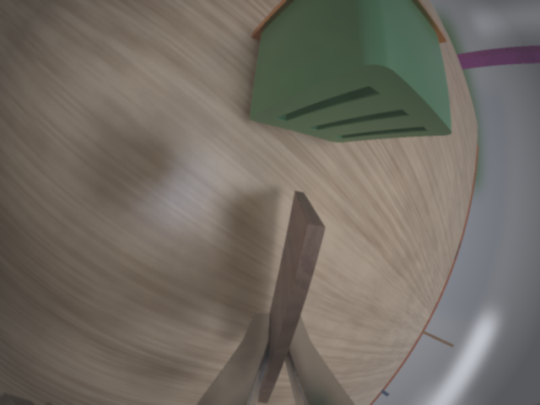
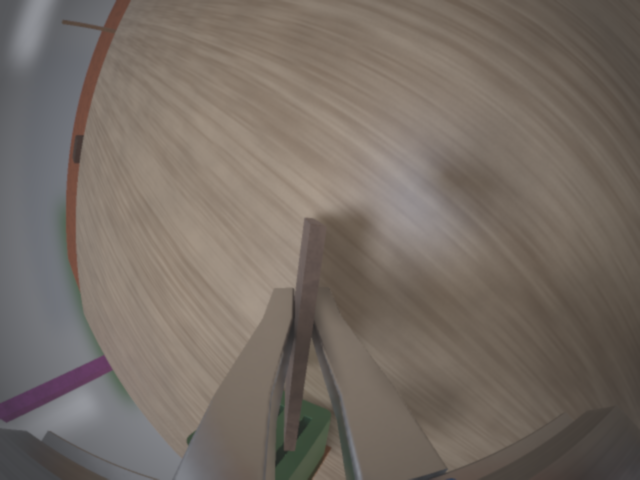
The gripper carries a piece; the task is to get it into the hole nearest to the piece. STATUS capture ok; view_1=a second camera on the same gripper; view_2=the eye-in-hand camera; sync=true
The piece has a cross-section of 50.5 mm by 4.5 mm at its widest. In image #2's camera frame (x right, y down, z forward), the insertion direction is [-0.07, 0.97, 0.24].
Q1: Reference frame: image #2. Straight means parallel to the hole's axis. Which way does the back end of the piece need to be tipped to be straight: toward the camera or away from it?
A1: The back end needs to be tipped toward the camera.

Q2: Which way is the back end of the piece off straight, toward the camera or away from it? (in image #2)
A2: Away from the camera, by 7°.

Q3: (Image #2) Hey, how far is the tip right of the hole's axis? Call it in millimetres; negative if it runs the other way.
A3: 1.2

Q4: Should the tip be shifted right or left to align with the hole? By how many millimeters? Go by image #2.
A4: Left, 1.2 mm

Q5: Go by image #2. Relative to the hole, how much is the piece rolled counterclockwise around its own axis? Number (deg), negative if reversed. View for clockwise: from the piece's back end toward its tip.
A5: 30

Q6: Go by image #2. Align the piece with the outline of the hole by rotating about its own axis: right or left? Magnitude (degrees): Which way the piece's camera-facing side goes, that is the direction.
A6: Left, 30°

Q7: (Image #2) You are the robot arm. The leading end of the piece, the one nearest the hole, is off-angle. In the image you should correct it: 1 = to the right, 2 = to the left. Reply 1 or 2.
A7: 1

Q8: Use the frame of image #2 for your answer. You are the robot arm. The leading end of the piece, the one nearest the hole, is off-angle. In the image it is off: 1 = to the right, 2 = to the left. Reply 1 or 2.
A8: 2
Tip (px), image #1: (305, 203)
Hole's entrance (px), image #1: (317, 107)
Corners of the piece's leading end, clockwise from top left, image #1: (294, 190), (304, 192), (325, 226), (308, 223)
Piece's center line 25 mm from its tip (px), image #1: (291, 265)
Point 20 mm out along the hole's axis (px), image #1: (313, 160)
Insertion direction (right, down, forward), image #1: [0.10, -0.99, -0.09]
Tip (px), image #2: (289, 411)
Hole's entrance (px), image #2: (287, 445)
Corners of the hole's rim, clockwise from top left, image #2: (304, 415), (312, 418), (266, 478), (257, 473)
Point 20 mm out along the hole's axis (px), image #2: (286, 427)
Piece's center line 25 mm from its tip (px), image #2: (293, 372)
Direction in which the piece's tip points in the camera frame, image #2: [-0.13, 0.98, 0.11]
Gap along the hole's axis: 35.4 mm
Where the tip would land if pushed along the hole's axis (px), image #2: (289, 445)
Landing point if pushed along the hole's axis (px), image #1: (314, 106)
